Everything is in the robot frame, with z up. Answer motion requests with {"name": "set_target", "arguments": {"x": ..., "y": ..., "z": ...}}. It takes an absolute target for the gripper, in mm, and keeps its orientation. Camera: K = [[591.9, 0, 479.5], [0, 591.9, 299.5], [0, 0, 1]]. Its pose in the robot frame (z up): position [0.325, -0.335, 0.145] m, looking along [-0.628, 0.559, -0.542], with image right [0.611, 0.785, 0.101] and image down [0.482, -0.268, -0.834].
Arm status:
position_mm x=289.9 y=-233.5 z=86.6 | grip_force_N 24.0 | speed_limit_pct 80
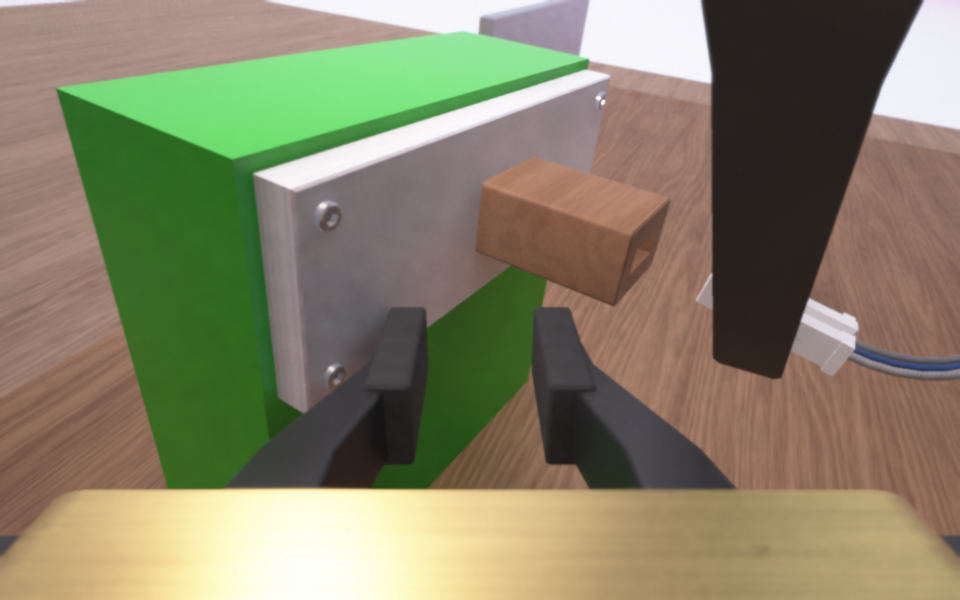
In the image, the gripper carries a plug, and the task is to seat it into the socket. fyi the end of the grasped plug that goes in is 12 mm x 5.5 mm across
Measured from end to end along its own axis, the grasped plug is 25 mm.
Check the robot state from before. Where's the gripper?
x=289.9 y=-233.5 z=86.6
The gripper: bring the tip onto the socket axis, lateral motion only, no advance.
{"name": "set_target", "arguments": {"x": 288.5, "y": -229.5, "z": 85.3}}
